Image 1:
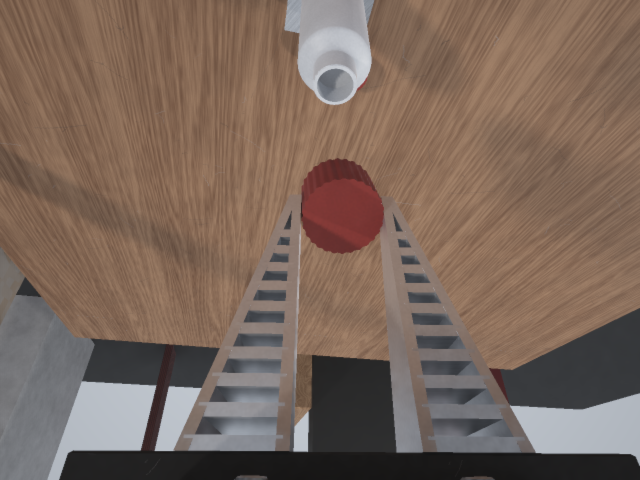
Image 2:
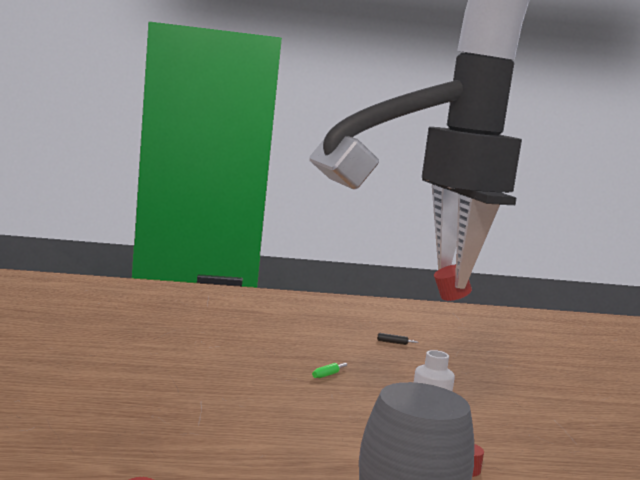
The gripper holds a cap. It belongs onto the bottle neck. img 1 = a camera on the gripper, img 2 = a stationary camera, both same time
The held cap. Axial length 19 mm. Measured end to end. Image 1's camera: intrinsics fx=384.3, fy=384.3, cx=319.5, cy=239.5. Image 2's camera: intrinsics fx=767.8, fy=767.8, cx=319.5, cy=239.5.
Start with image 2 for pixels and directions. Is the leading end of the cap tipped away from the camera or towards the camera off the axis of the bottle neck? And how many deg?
Away, 11°
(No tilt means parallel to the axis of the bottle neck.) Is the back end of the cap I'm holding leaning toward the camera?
Yes.
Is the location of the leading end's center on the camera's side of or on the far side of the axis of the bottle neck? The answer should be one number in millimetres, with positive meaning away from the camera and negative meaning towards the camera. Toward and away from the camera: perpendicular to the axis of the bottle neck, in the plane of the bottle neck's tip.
3.9
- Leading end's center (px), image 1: [337, 193]
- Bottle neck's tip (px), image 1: [335, 85]
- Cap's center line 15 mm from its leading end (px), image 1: [341, 212]
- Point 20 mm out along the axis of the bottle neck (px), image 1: [336, 118]
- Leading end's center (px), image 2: [456, 293]
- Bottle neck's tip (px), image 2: [437, 354]
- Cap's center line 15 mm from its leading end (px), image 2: [450, 275]
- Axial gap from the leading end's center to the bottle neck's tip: 48.6 mm
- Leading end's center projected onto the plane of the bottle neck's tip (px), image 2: [447, 354]
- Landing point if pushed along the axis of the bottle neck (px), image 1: [334, 103]
